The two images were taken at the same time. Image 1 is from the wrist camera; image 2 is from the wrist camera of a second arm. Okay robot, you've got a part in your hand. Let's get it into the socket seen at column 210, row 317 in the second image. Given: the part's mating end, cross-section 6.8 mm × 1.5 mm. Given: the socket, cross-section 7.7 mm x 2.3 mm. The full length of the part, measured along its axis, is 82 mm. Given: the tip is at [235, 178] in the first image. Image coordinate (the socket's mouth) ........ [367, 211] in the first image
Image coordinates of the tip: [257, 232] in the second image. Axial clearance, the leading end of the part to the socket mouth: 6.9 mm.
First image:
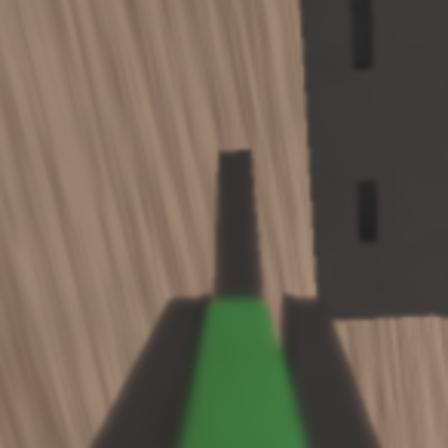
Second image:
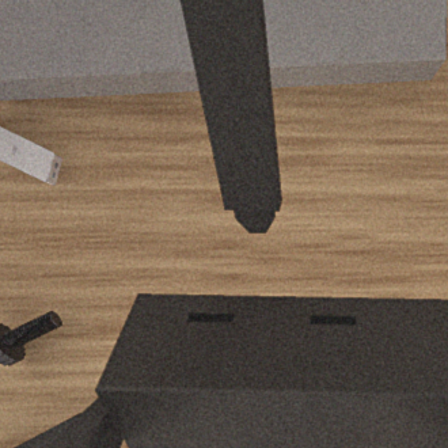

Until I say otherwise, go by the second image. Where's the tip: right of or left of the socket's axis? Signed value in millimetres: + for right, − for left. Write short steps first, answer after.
Tip at [257, 232], socket at [210, 317]
Gap along the axis ≈ 6.9 mm
Pushed straight in, it lands at [261, 267]
Its miss has a component of 57.5 px right
Scale that way ≈ 5.68 px/mm
Offset = 57.5 / 5.68 = 10.1 mm
=> +10.1
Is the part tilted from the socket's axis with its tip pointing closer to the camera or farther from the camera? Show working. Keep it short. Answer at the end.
If it were straight, the part would be seen about 61° from end-on
It's seen about 58° from end-on
Its back end leans 61 - 58 = 3° closer to the camera, so its tip points farther from the camera
=> farther
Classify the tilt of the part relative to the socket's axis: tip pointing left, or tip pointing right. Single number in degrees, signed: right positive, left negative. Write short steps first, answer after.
Tip at [257, 232]
20 mm back along its center line: [237, 99]
If it were straight, that would be at [244, 96]
The difference has a component of 7.3 px left
At about 7.25 px/mm, that's 7.3 / 7.25 = 1.0 mm
Its back end leans asin(1.0 / 20) = 3° that way, so its tip points right
=> +3
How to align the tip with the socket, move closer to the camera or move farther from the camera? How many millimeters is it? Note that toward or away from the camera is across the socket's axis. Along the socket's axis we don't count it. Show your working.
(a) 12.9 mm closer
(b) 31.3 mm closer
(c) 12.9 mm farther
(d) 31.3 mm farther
The second image: tip at [257, 232], socket at [210, 317]
The first image: tip at [235, 178], socket at [367, 211]
Let g be the gap along the axis, d the offset away from the second image's camera, and s the offset to the right in the second image
s ≈ 10.1 mm
In the second image it looks 12.8 mm out along the axis: 0.79 g + 0.62 d - 0.05 s = 12.8
In the first image it looks -13.4 mm across the axis (right is positive): -1.0 d - 0.05 s = -13.4
Solving: g = 6.7 mm, d = 12.9 mm
=> a
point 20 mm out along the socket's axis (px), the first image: [380, 271]
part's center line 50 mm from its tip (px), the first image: [241, 409]
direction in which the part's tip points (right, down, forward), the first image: [-0.03, -0.46, 0.89]
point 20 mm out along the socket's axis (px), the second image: [183, 196]
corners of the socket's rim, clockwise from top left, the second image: [189, 312], [234, 313], [232, 322], [186, 321]
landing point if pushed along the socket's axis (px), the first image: [238, 162]
